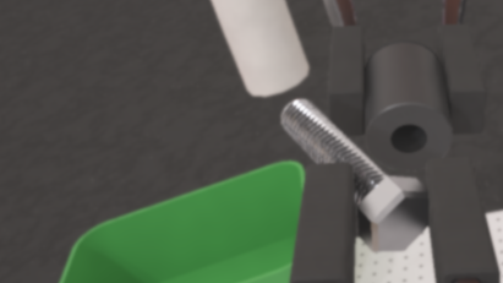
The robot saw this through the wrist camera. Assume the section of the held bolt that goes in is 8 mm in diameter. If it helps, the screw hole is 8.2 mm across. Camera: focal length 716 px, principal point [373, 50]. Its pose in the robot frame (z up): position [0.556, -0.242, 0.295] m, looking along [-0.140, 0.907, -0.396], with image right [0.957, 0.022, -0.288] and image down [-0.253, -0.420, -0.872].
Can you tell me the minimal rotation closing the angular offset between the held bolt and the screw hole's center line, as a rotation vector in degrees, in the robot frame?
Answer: [-7, 4, -31]
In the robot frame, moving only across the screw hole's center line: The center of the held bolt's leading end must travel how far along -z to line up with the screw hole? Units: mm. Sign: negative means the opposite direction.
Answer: 15.2
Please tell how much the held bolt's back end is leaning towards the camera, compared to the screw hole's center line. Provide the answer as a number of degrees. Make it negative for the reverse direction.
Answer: 3
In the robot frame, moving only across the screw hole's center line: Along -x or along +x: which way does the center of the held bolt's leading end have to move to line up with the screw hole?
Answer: +x
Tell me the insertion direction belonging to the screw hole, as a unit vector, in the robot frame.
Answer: [0.00, 0.99, 0.13]
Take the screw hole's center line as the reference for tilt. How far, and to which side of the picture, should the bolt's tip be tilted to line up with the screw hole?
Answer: 32° to the right
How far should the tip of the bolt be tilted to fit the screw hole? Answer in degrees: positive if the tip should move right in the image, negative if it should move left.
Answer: +32°
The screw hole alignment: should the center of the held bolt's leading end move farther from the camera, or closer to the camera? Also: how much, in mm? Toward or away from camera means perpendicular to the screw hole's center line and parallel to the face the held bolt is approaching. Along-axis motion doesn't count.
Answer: 8.0 mm farther
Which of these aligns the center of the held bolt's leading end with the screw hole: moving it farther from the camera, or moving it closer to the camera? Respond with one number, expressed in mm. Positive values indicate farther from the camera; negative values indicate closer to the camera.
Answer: 8.0
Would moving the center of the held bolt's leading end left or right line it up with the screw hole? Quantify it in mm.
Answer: 24.5 mm right
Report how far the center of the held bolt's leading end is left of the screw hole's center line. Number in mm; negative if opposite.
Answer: 24.5
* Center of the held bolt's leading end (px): [296, 114]
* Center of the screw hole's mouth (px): [408, 138]
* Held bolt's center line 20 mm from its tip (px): [345, 163]
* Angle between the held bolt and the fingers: 33 deg
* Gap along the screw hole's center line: 2.1 mm
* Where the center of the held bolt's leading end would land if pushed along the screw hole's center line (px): [297, 108]
